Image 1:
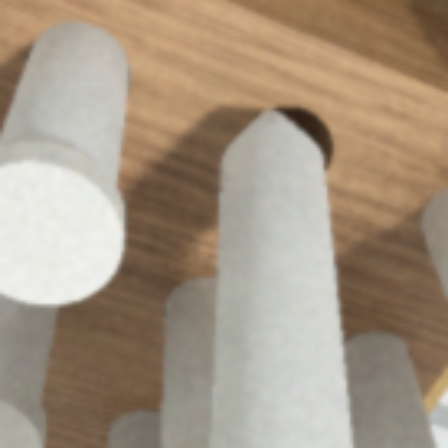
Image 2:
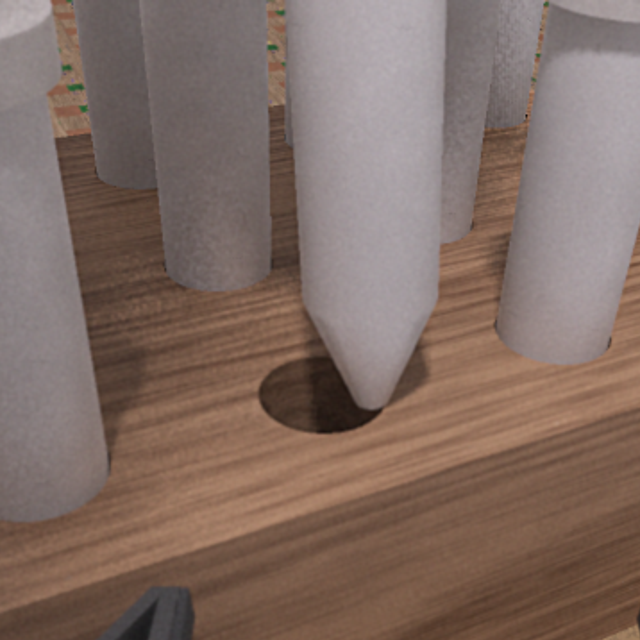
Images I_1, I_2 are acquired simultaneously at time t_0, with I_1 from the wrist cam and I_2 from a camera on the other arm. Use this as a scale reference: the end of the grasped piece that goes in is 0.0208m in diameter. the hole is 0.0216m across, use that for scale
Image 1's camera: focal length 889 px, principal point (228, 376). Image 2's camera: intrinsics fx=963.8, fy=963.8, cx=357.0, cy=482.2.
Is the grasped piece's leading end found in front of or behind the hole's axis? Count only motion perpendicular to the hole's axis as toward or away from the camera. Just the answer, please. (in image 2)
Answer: In front

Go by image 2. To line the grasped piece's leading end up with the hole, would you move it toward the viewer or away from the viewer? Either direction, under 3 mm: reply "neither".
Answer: neither

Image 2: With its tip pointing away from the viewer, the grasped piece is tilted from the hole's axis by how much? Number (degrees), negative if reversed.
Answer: -6.9

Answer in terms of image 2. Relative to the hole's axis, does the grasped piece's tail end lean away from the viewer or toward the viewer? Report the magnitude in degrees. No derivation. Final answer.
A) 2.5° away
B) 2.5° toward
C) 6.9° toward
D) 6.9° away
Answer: D

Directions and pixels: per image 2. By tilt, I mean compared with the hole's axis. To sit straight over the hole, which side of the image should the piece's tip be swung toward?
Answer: Left

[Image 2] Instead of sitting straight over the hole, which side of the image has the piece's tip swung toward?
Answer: Right
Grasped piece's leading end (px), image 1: (270, 120)
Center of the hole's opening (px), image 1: (285, 152)
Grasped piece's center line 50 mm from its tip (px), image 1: (275, 273)
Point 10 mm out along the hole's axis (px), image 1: (289, 173)
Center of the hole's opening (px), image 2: (322, 393)
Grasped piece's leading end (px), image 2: (371, 401)
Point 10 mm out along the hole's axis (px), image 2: (324, 343)
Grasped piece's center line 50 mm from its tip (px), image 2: (366, 80)
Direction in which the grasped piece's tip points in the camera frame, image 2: [0.02, 0.82, 0.57]
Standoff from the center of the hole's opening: 0.5 mm
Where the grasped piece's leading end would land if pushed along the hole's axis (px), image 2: (371, 403)
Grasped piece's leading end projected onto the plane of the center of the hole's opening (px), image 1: (270, 119)
